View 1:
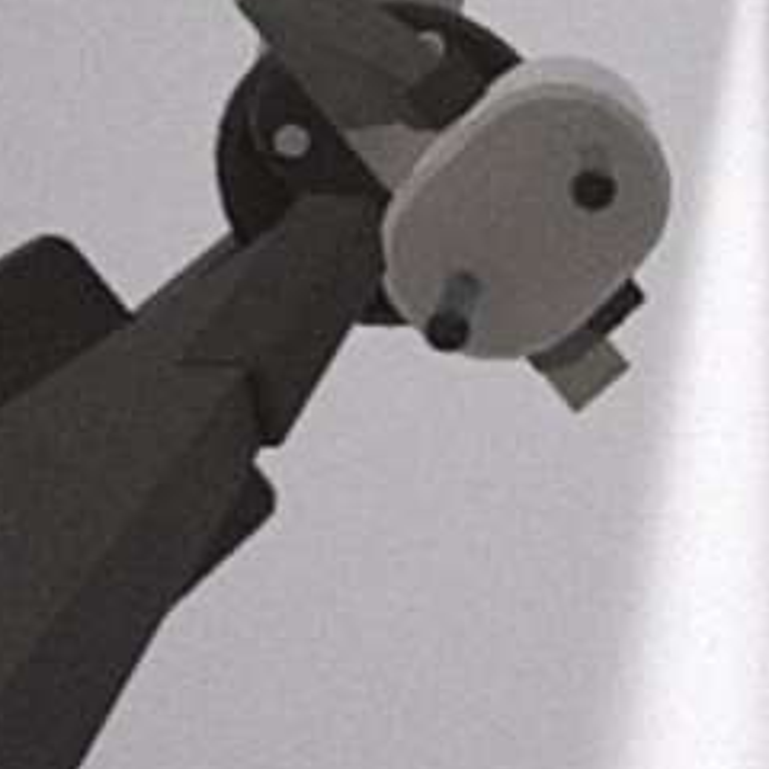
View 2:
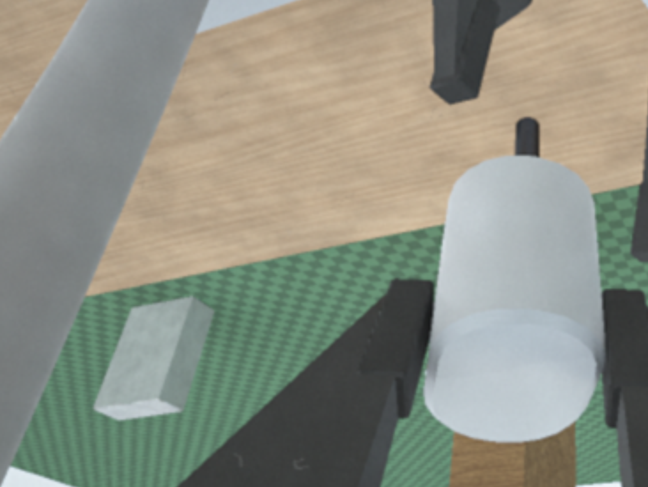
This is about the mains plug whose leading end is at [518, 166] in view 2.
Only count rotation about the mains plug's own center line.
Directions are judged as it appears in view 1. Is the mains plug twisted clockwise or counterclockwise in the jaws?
Counterclockwise

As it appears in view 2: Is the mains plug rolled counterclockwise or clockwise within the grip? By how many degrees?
Clockwise, 9°

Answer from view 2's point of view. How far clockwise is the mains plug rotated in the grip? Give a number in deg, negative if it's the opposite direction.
+9
